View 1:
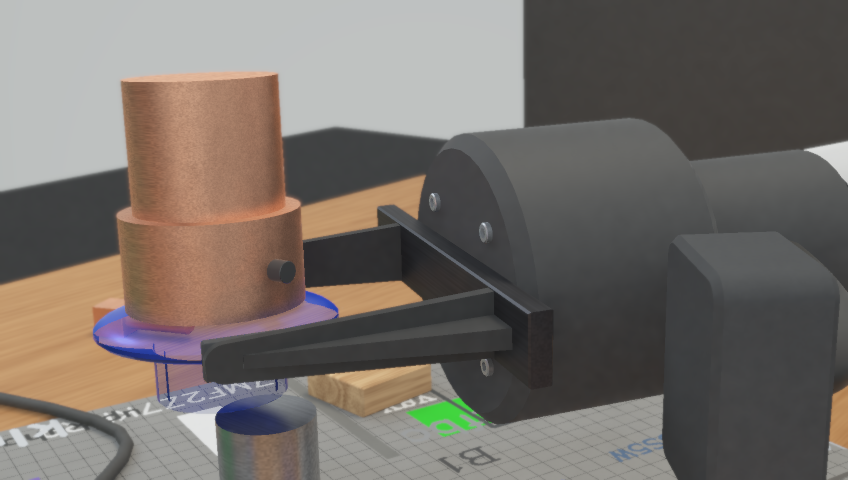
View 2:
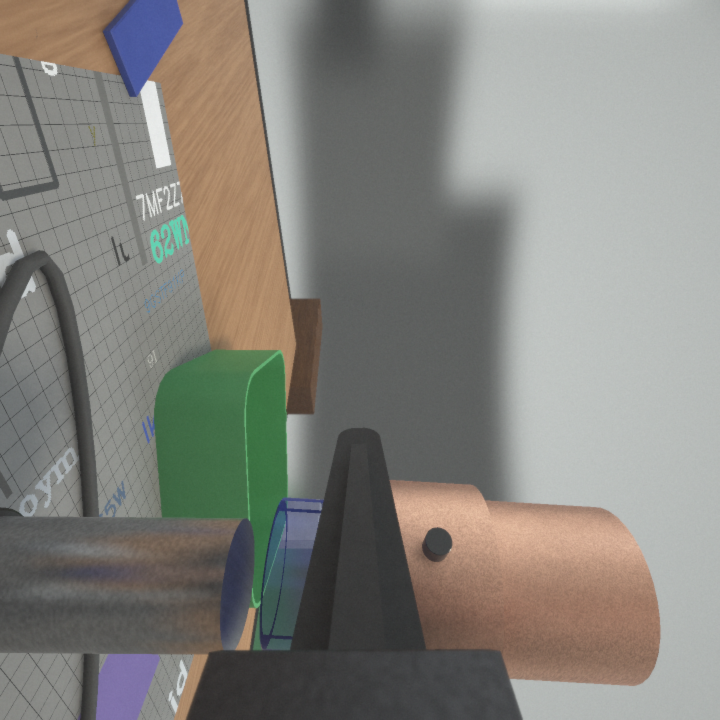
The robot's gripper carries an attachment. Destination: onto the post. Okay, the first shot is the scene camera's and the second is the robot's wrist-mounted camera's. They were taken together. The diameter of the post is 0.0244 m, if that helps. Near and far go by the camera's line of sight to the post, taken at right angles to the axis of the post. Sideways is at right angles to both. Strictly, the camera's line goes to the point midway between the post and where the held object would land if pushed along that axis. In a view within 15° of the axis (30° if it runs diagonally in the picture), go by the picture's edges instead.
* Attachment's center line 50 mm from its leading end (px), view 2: (493, 582)
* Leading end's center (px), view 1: (223, 391)
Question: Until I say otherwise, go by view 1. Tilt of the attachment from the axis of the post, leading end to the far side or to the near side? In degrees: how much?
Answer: Near side, 3.1°
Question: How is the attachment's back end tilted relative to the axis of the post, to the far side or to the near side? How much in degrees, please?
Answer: Far side, 3.1°
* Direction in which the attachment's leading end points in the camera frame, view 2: [-1.00, -0.06, -0.01]
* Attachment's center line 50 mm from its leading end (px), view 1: (208, 187)
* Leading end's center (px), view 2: (275, 569)
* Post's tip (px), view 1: (266, 413)
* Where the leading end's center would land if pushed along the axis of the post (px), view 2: (252, 568)
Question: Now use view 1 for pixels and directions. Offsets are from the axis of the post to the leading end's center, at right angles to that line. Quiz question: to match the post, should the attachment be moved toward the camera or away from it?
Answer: Toward it
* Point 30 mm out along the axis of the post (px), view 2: (386, 583)
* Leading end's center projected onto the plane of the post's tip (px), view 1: (224, 411)
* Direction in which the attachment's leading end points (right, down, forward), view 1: [0.03, 0.98, 0.20]
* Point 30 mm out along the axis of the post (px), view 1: (258, 295)
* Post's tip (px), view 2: (239, 582)
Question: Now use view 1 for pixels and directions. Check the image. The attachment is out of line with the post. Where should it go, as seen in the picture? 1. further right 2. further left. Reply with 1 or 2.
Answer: 1
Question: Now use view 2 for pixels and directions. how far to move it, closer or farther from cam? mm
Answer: closer, 10.2 mm
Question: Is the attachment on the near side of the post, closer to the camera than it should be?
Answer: No
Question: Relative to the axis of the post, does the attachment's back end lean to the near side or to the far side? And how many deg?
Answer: Far side, 1.7°
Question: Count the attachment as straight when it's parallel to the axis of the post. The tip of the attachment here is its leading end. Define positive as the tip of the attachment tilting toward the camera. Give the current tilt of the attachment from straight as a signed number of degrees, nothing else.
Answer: 1.7
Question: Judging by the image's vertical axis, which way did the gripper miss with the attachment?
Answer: Up
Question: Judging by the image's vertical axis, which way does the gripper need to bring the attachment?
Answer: Down
